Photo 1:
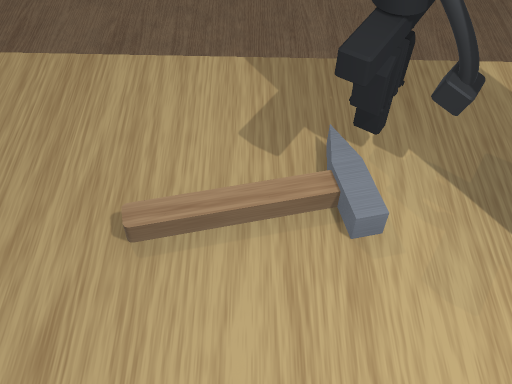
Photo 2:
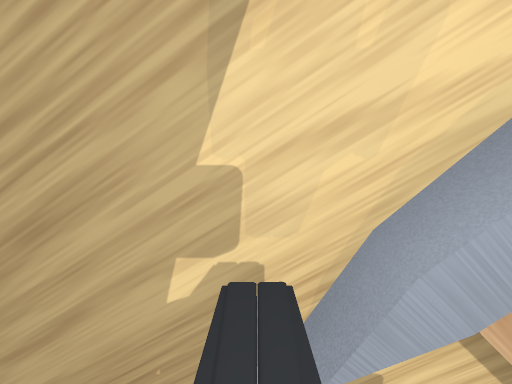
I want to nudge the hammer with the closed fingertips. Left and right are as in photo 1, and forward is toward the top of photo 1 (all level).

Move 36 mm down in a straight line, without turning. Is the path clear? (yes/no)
no
